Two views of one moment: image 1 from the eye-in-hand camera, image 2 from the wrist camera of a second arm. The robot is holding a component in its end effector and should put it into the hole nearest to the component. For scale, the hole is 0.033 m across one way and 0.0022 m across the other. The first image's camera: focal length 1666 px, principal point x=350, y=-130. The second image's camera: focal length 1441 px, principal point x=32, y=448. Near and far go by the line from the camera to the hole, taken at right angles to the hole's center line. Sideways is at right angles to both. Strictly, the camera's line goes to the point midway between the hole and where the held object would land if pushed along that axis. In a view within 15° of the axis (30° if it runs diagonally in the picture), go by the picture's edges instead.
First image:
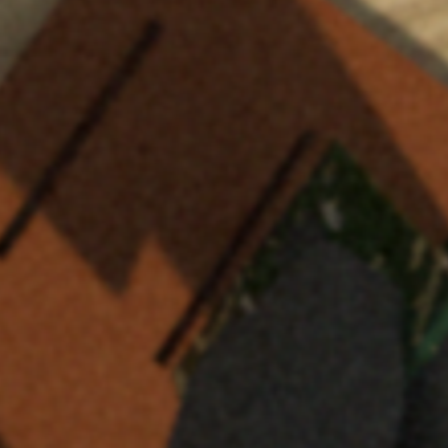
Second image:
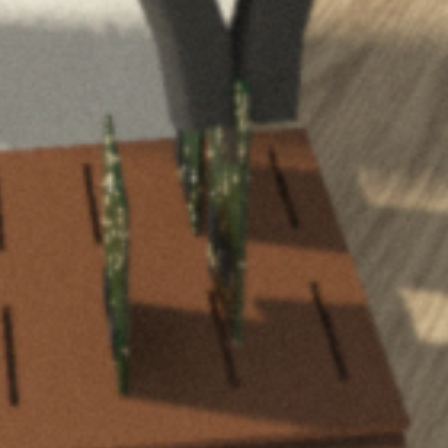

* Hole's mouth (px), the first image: x=237, y=245
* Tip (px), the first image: x=257, y=256
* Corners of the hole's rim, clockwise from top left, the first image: x=305, y=125, x=319, y=135, x=166, y=370, x=151, y=360
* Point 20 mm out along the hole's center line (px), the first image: x=281, y=272
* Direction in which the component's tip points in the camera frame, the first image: [-0.20, -0.07, 0.98]
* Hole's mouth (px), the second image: x=222, y=337
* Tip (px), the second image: x=224, y=306
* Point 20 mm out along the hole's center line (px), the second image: x=227, y=265
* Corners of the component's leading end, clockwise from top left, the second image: x=207, y=270, x=214, y=269, x=242, y=346, x=234, y=346
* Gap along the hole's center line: 9.0 mm
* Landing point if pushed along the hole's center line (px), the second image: x=222, y=338
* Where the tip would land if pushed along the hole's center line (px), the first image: x=239, y=245
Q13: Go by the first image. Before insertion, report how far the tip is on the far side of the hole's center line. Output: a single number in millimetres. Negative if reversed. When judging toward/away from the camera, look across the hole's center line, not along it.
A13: 0.2
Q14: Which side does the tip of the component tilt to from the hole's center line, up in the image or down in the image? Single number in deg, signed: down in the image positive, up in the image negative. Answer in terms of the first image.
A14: -10
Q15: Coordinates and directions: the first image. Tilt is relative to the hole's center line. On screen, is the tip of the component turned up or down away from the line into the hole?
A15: up
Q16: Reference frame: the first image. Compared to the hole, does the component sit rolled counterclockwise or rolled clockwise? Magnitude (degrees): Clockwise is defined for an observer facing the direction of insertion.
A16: Counterclockwise, 1°
